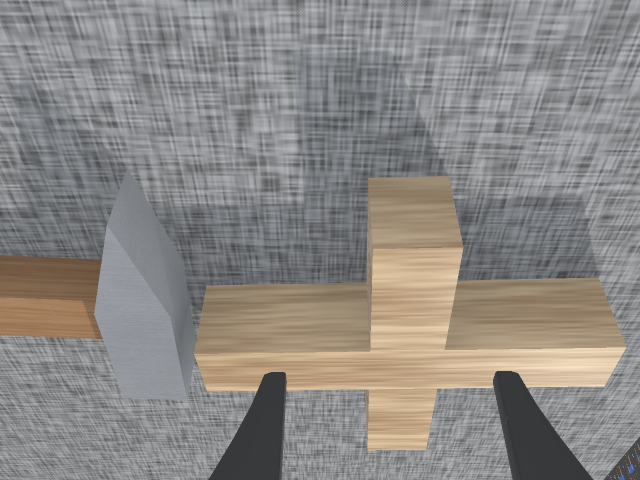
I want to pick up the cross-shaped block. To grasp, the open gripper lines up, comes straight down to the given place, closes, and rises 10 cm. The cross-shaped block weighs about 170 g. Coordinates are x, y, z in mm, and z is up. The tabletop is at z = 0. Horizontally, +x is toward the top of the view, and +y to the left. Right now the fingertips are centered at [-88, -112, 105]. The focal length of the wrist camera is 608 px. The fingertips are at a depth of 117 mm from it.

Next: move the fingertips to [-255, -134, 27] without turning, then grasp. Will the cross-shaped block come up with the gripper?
Yes.

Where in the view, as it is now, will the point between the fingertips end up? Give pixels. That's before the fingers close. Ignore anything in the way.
[396, 418]
